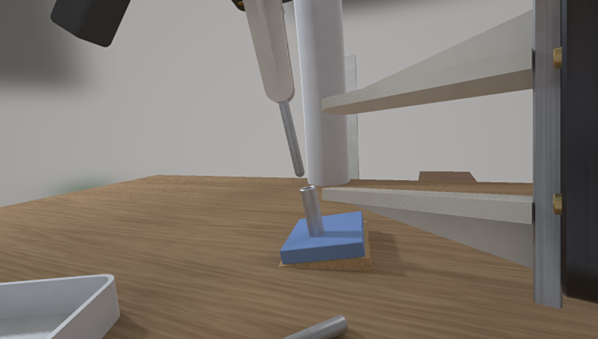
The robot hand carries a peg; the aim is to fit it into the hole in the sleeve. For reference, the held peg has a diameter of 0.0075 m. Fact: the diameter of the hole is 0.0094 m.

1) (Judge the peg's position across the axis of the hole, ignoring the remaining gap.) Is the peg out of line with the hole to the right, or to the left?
left

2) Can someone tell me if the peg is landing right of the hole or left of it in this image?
It's landing left of it.

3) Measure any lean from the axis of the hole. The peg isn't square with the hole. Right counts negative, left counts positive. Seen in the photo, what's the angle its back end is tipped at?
2°

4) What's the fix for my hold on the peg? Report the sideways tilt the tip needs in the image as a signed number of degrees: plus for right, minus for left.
-2°
